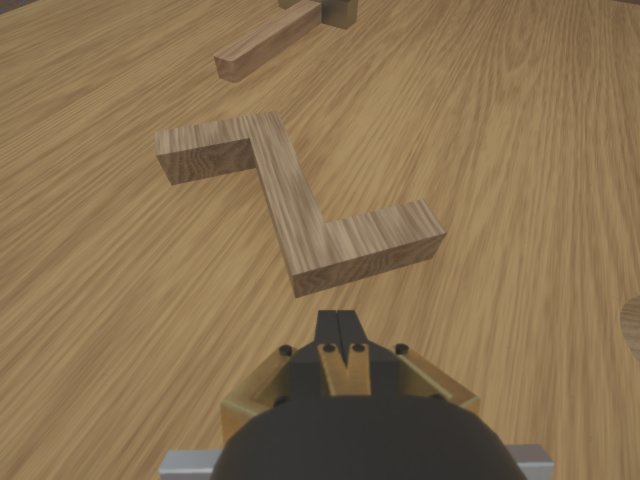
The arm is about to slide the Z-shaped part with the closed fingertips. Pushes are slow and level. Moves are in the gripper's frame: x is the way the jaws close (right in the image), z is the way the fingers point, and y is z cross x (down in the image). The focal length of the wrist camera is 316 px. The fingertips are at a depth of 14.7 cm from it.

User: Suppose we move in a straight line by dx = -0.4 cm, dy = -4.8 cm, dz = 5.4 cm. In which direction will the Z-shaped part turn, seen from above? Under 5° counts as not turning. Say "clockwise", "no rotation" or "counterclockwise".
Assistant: counterclockwise
